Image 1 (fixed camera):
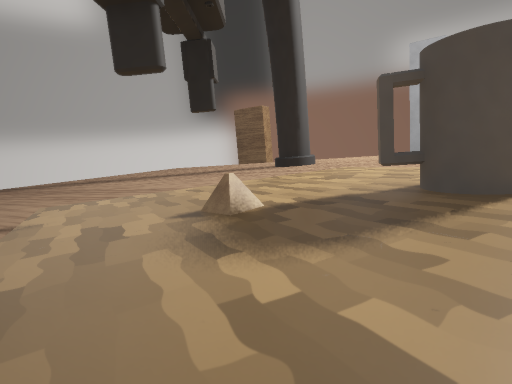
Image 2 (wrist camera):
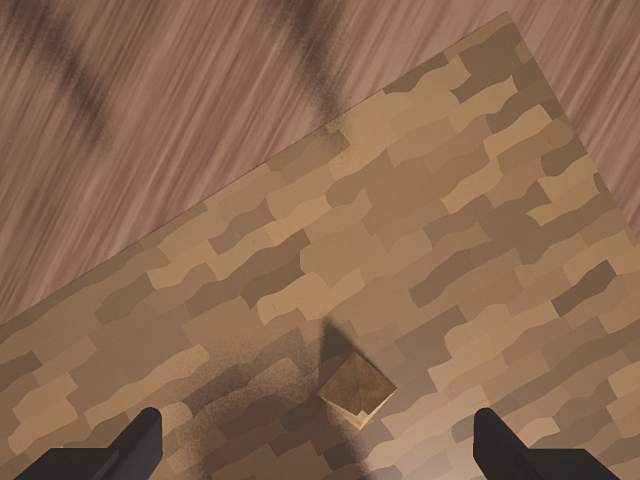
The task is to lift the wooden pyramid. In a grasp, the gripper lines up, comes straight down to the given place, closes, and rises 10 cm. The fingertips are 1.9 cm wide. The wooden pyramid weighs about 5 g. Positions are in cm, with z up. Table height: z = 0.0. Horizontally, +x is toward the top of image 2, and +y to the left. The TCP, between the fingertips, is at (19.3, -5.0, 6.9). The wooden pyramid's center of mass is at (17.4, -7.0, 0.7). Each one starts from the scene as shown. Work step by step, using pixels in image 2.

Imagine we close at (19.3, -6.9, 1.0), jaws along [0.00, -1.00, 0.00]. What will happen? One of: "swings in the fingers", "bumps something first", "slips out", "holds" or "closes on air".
Open fingertips: (255, 362) and (459, 363)
Their height above the table: 1.0 cm
Way in: clear.
The fingers overlap it by 0.5 cm from their tips.
They meet a corner or a slope.
That's too steep for friction to hold.
Answer: slips out

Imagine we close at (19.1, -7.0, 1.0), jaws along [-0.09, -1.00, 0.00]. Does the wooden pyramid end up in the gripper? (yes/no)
Open fingertips: (257, 357) and (459, 374)
Their height above the table: 1.0 cm
Way in: clear.
The fingers overlap it by 0.7 cm from their tips.
They meet a corner or a slope.
That's too steep for friction to hold.
Answer: no
